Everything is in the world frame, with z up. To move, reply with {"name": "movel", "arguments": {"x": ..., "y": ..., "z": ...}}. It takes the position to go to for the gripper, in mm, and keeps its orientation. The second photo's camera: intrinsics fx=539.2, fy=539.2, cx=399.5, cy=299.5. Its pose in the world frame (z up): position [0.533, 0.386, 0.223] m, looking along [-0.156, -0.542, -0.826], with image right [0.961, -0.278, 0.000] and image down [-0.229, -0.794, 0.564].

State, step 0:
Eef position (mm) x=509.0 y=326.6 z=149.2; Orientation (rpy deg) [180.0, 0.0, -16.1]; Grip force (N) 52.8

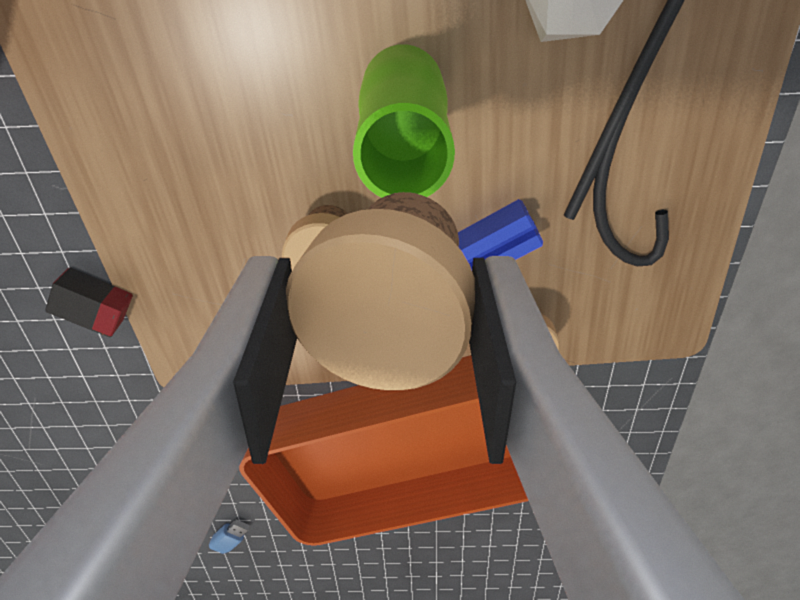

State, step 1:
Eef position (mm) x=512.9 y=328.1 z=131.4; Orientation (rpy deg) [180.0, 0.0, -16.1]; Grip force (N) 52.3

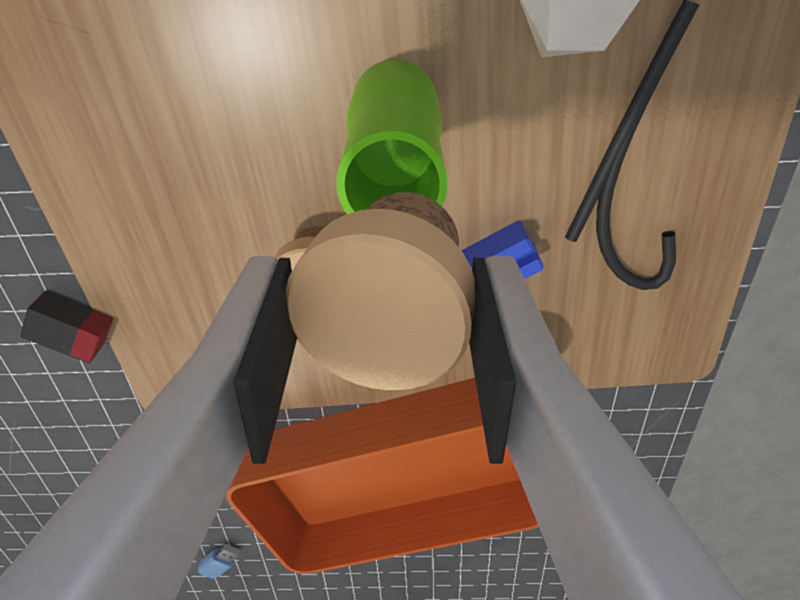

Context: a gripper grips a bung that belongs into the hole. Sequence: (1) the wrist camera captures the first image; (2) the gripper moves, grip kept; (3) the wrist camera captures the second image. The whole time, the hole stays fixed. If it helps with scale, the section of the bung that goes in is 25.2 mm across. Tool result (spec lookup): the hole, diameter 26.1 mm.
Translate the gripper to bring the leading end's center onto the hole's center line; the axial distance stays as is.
{"name": "movel", "arguments": {"x": 509.4, "y": 330.9, "z": 131.4}}
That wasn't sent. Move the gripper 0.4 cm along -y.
{"name": "movel", "arguments": {"x": 512.9, "y": 324.1, "z": 131.4}}
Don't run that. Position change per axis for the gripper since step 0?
x=3.9 y=1.5 z=-17.8
